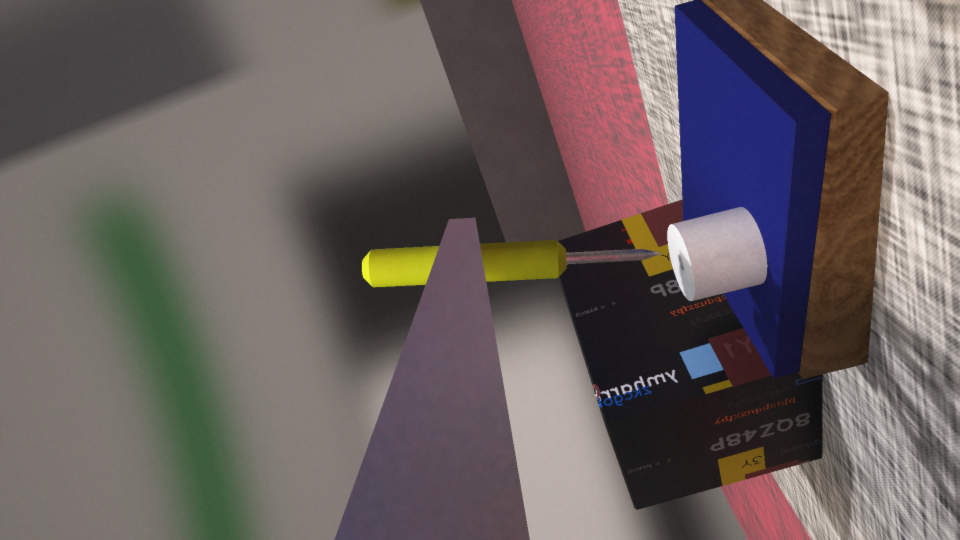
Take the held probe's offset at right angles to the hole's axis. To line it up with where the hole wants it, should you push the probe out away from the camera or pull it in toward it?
Push out
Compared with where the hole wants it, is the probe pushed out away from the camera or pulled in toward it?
Pulled in
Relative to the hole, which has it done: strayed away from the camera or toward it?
toward
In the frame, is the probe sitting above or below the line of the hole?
Above
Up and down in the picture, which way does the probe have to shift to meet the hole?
Down
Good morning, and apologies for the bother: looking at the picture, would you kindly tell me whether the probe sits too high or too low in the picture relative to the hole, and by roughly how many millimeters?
Too high, by 3.1 mm
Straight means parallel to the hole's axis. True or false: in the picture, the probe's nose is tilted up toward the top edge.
False
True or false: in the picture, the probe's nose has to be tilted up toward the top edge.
True
